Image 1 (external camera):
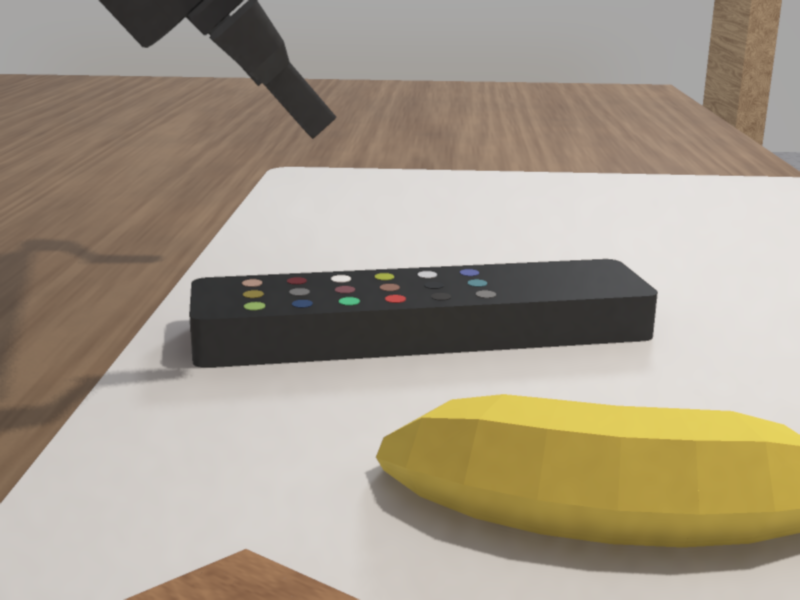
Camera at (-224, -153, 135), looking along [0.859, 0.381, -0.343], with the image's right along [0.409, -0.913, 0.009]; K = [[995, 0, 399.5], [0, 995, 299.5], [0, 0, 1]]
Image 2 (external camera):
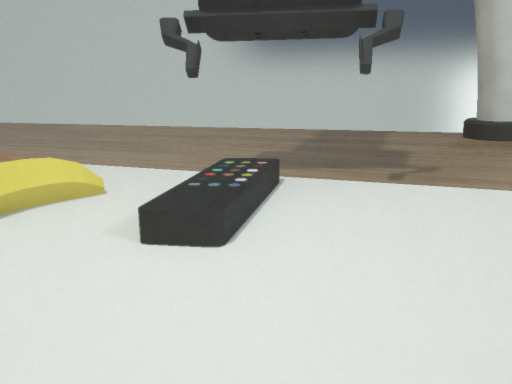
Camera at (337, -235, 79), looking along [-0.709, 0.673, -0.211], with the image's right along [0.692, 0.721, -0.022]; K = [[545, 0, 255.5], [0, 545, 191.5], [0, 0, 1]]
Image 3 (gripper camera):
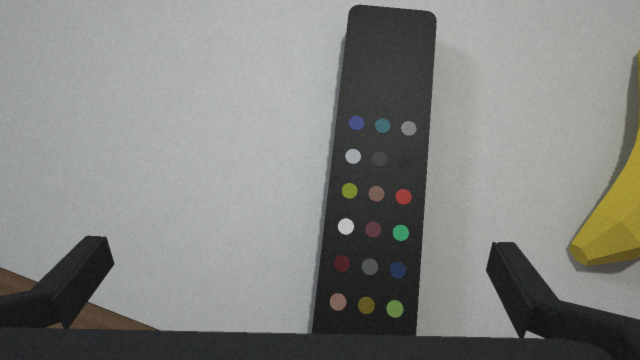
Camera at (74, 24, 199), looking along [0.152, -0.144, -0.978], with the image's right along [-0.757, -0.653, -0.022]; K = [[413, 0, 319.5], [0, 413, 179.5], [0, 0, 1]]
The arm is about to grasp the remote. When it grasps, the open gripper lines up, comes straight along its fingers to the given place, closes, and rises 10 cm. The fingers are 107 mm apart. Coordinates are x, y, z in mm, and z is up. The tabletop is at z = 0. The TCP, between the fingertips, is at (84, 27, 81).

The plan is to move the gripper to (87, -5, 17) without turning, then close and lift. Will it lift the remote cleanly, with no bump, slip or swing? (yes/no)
yes

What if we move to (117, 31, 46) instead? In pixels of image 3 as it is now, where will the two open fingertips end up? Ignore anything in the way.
(90, 206) and (373, 209)

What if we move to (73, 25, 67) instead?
(160, 269) and (503, 275)
